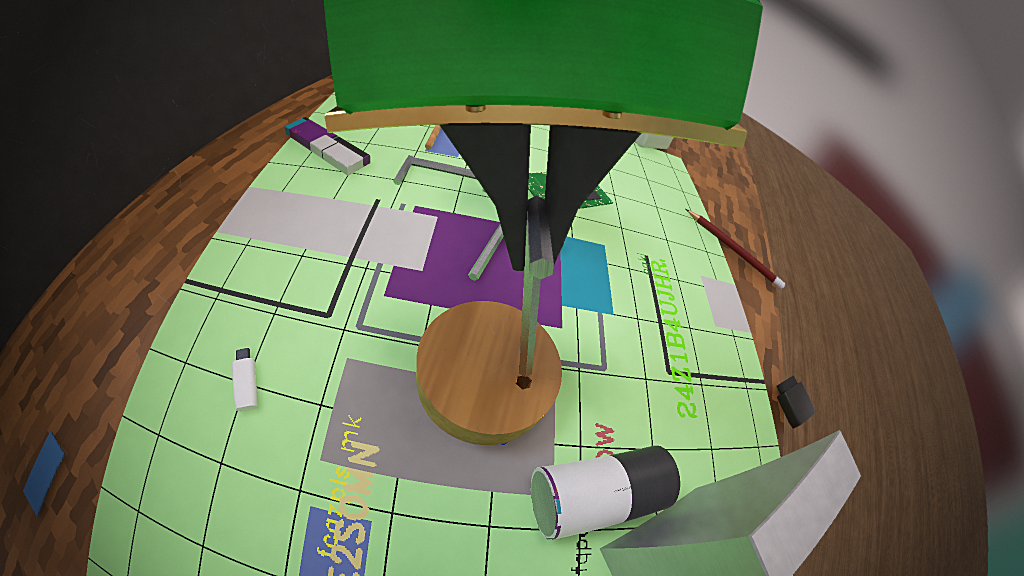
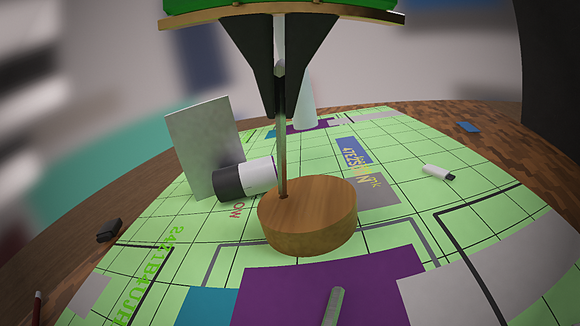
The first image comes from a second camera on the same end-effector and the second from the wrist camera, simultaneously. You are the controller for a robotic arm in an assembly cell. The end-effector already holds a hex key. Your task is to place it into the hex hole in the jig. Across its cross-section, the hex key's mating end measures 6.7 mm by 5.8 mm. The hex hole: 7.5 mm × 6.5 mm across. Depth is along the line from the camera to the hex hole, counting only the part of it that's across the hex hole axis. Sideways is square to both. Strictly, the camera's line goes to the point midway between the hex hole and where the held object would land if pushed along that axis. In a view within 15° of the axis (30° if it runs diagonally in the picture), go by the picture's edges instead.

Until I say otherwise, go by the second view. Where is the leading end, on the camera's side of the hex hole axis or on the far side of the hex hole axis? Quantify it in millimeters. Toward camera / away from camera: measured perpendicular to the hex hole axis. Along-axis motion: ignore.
camera's side, 3.2 mm
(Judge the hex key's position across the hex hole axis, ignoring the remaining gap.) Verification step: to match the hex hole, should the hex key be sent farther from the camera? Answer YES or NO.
YES
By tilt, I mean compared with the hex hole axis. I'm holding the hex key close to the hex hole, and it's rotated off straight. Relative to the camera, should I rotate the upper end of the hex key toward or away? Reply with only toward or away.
away
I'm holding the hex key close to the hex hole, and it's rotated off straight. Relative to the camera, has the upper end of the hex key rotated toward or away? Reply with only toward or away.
toward
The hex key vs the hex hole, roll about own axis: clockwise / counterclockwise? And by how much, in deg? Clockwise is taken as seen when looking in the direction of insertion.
counterclockwise, 11°
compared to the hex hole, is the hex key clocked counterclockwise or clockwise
counterclockwise
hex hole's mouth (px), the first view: (523, 381)
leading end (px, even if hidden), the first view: (525, 371)
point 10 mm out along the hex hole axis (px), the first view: (529, 373)
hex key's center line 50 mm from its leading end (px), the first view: (531, 289)
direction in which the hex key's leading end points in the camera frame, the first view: [-0.02, 0.75, 0.66]
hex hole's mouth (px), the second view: (283, 196)
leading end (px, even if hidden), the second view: (282, 193)
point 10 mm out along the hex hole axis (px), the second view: (280, 184)
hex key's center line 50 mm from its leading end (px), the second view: (280, 127)
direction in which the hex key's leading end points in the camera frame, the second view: [0.00, 0.83, 0.56]
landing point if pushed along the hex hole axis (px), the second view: (284, 198)
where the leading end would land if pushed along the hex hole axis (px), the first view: (522, 375)
